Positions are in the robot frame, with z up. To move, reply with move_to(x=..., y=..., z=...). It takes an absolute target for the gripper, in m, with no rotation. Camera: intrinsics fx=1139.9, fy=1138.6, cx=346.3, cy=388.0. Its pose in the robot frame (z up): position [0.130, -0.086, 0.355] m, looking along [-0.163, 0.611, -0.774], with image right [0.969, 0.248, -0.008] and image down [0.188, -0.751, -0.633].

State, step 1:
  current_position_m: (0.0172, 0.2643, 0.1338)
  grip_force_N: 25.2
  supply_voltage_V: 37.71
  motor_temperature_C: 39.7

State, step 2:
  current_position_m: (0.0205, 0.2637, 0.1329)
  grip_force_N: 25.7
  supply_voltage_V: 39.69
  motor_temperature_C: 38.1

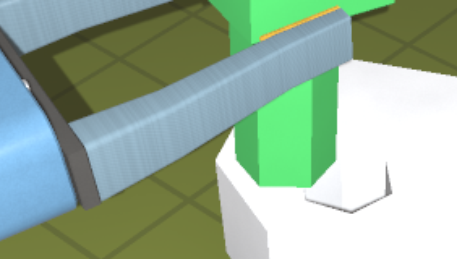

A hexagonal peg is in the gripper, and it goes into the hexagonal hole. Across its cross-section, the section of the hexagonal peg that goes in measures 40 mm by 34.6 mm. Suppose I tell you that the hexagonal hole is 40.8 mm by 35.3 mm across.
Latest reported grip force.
25.7 N
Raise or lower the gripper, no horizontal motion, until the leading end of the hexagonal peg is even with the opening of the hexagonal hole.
move_to(x=0.0205, y=0.2637, z=0.1210)
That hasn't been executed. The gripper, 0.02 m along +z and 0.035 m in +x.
move_to(x=0.0555, y=0.2637, z=0.1529)
